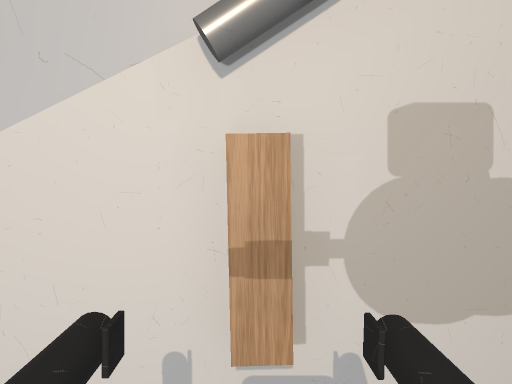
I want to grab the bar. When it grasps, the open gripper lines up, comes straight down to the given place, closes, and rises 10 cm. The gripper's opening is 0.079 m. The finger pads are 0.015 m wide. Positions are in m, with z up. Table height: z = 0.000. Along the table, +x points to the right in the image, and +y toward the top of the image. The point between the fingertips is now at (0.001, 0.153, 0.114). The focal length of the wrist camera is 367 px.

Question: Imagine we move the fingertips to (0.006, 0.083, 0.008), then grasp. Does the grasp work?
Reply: No

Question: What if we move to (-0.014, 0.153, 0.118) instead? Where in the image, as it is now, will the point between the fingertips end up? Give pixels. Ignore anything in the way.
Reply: (195, 338)
